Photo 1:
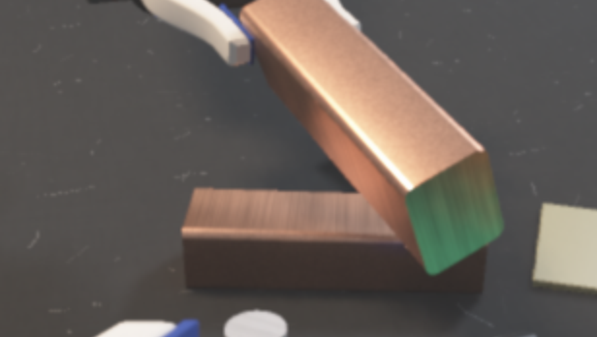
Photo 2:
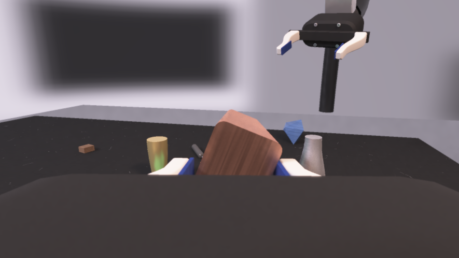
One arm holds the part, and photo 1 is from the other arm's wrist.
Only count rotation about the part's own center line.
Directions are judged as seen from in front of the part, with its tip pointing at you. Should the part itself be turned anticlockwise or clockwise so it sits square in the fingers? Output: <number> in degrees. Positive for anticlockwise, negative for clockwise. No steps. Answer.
-22
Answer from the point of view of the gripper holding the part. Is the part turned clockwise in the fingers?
yes
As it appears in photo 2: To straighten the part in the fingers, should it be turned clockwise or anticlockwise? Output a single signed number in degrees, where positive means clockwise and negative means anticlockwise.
-22
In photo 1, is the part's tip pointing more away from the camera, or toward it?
toward
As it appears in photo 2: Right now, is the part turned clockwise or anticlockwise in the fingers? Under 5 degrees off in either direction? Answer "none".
clockwise
